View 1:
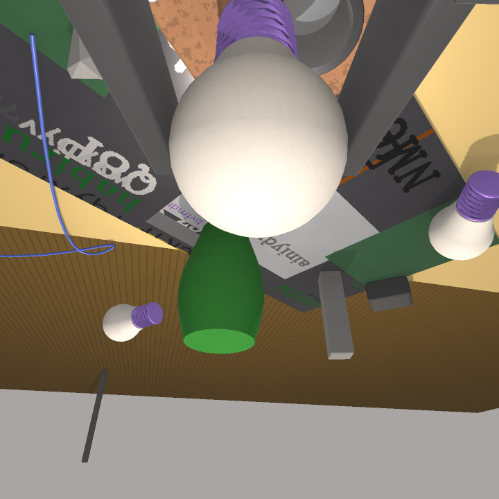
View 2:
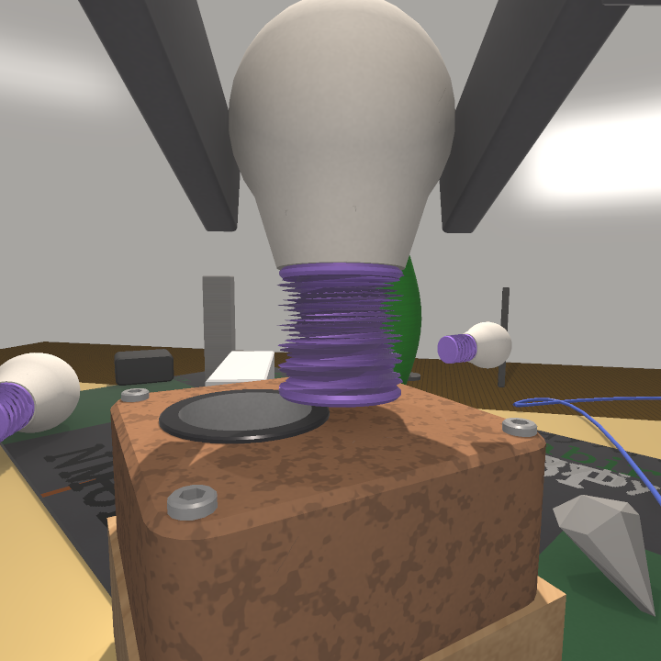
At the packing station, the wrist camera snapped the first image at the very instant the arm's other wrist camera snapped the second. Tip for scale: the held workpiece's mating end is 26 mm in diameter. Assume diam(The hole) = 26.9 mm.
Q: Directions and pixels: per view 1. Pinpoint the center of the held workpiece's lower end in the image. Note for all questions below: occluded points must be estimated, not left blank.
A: (255, 31)
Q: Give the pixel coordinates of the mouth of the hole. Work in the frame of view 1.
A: (312, 29)
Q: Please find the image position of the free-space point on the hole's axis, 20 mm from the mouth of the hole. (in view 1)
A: (319, 59)
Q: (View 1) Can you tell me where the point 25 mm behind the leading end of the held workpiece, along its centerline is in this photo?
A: (256, 78)
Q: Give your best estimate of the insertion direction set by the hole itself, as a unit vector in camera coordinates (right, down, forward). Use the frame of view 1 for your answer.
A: [0.00, -0.82, 0.57]
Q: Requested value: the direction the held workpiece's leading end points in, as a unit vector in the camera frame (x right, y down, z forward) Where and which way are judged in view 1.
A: [0.00, -0.87, 0.49]
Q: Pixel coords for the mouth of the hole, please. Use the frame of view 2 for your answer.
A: (246, 408)
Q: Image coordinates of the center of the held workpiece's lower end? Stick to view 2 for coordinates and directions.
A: (340, 395)
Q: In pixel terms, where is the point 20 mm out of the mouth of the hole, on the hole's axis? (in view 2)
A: (245, 312)
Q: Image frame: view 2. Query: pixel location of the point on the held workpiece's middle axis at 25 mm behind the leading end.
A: (340, 273)
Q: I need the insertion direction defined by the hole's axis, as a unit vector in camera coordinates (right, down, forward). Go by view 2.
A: [-0.01, 0.99, 0.12]
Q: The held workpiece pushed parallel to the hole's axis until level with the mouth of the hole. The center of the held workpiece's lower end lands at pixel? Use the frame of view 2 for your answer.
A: (339, 409)
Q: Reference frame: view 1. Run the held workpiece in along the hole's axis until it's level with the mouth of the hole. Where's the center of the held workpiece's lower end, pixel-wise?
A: (255, 27)
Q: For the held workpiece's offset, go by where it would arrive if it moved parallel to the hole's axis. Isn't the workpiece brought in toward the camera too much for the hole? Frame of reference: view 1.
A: Yes
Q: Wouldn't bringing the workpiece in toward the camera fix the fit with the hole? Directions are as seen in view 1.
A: No
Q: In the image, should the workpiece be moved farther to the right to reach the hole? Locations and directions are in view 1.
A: Yes
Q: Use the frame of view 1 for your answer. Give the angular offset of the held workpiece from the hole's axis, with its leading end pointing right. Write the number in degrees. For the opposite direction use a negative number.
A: 1
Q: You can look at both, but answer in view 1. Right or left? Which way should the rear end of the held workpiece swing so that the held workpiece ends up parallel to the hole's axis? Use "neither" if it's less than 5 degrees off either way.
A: neither
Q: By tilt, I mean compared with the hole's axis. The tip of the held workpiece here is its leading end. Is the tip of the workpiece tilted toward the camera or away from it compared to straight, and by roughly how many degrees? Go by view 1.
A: Toward the camera, 5°
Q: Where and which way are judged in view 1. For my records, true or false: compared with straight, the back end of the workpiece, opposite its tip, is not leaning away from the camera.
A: False
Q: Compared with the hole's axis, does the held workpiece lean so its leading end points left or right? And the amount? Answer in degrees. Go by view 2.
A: 0 degrees
